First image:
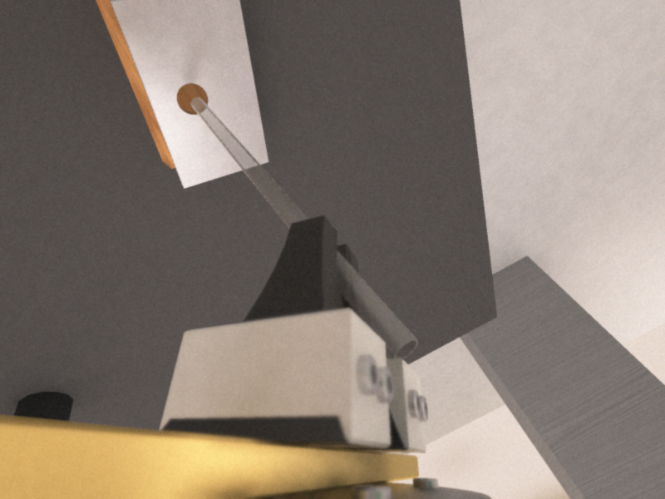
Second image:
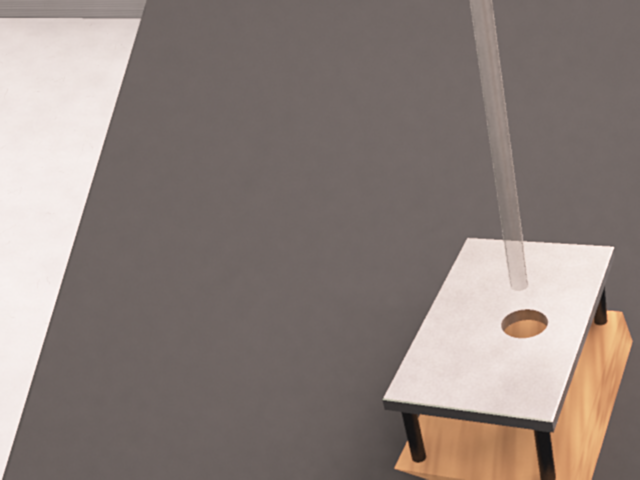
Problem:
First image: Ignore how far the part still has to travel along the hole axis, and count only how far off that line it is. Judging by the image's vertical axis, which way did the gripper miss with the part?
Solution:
Up

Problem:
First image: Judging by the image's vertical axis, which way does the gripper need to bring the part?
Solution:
Down

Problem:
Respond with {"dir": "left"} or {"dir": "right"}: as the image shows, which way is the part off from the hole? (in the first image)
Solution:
{"dir": "left"}
